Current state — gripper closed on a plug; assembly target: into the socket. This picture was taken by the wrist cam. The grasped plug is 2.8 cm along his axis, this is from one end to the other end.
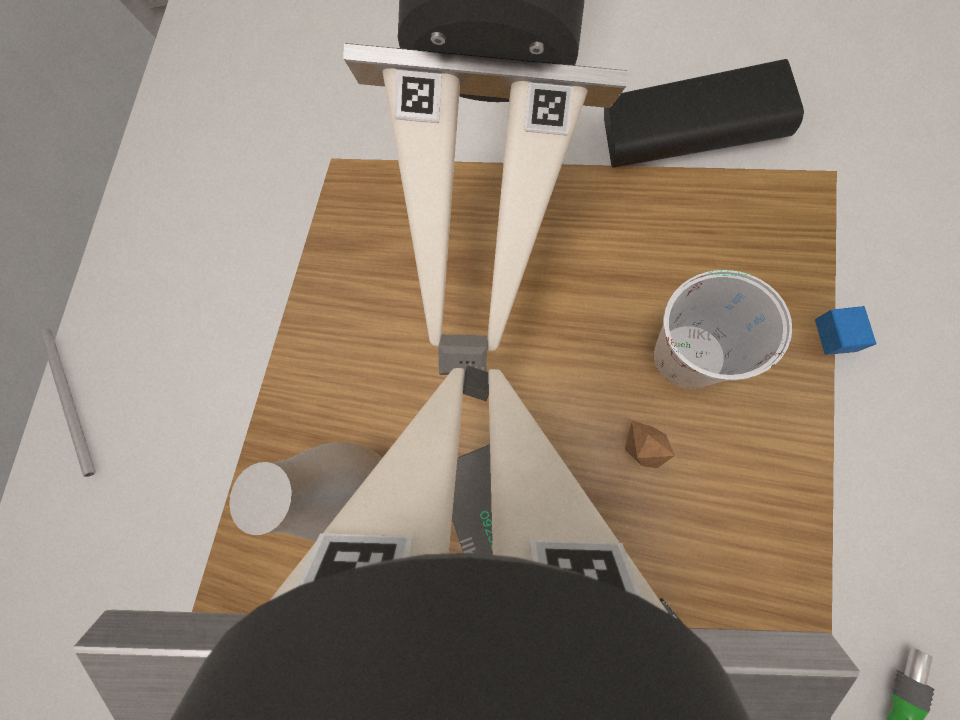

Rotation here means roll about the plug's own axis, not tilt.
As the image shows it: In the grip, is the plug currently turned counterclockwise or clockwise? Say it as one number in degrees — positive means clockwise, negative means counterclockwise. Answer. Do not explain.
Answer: 18
